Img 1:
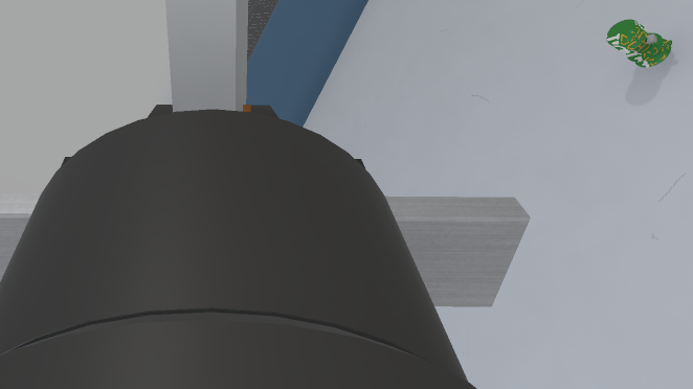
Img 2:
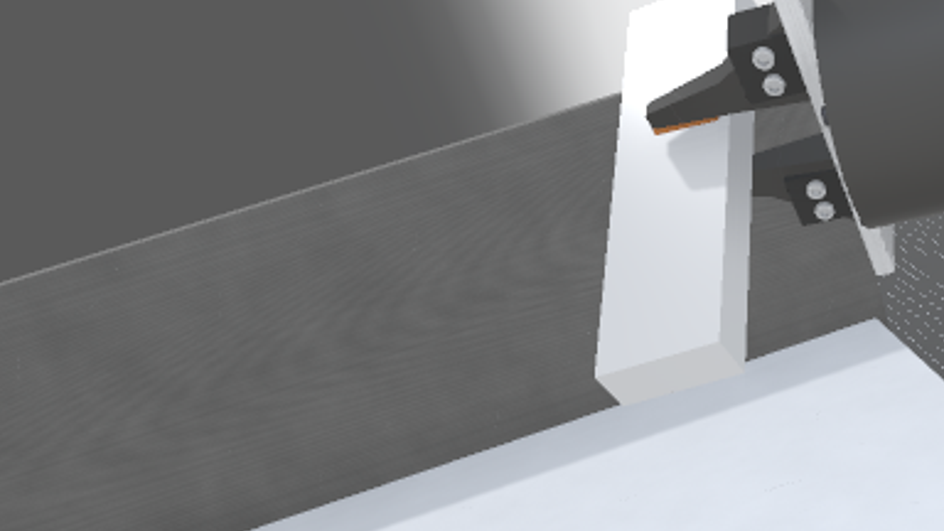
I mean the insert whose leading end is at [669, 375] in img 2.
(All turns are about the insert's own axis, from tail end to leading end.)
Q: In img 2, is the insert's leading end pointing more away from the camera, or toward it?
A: toward

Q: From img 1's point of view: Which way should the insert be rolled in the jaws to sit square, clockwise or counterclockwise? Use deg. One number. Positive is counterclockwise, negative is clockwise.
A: 7

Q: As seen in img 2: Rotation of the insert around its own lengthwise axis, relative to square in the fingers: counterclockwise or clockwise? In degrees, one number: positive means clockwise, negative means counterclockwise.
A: -7
